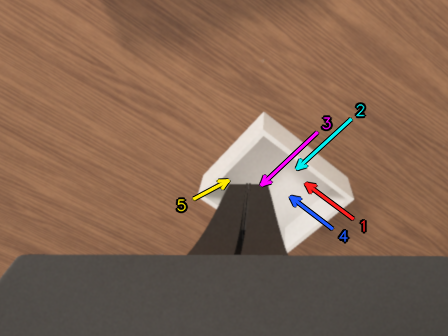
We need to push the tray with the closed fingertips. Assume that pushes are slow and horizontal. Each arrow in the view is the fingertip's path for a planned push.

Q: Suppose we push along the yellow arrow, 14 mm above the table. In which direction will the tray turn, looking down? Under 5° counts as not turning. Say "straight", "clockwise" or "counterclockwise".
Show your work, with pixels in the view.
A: The push goes from (194, 198) to (227, 180).
In the view, it goes mostly right.
The center of mass is at (275, 183).
The push's line passes above the center of mass.
Pushing right, above the center of mass, turns it clockwise.
Answer: clockwise
